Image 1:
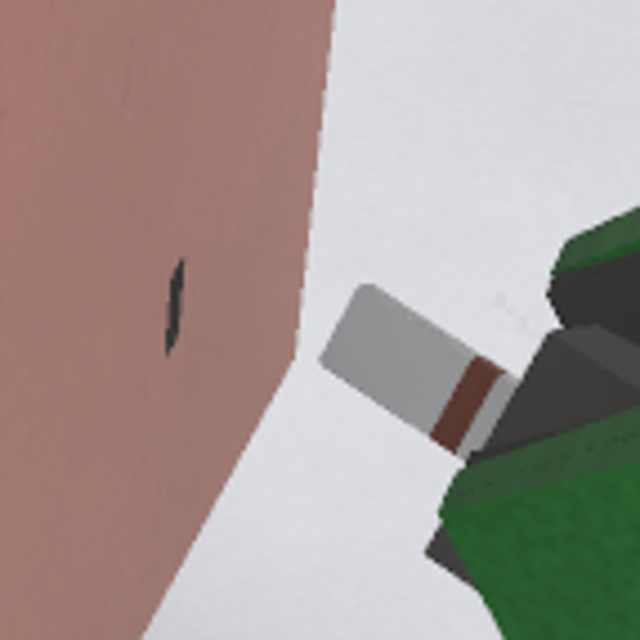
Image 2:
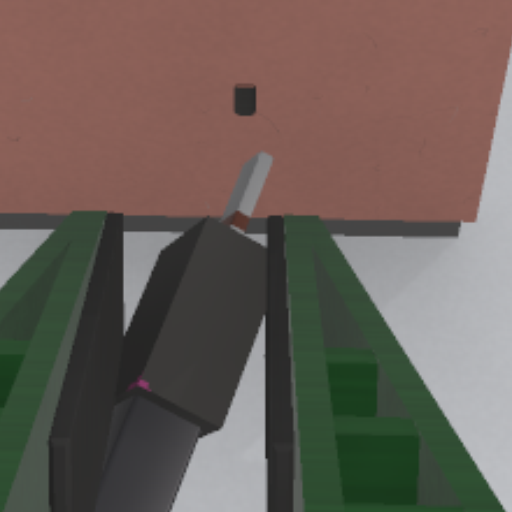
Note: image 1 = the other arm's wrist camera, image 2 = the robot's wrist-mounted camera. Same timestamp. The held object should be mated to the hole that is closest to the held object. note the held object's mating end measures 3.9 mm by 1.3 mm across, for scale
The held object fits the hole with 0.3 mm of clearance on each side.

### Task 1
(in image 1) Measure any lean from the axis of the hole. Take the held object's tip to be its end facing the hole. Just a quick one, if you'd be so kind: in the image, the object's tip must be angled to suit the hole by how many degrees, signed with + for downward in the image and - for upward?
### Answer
+18°

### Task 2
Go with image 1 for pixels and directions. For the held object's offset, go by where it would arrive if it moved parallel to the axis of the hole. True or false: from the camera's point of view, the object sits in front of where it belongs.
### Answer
False

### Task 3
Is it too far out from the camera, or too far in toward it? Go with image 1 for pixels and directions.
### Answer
Too far out from the camera, 1 mm.

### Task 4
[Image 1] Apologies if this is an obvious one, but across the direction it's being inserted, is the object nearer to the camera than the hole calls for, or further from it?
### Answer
further

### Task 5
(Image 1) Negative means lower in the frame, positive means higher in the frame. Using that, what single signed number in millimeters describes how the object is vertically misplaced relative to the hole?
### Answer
+1 mm

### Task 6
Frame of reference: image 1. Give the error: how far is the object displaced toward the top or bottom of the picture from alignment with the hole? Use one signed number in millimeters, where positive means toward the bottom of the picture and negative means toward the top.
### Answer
-1 mm

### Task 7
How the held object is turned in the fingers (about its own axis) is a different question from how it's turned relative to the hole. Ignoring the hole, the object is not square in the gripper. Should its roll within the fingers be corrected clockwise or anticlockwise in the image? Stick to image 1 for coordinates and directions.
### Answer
Anticlockwise

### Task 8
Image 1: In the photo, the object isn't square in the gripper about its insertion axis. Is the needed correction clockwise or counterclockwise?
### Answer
Counterclockwise

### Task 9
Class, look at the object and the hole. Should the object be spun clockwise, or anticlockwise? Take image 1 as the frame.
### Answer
anticlockwise

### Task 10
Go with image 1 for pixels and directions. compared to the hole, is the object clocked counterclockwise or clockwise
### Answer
clockwise

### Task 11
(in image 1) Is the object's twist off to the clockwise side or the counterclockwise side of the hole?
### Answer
clockwise

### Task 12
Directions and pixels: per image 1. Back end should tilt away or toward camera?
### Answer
away

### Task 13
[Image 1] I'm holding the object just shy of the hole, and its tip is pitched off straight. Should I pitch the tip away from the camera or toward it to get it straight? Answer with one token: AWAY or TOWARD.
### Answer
TOWARD

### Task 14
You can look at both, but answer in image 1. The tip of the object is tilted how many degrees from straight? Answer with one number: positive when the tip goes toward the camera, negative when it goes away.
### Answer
-11°
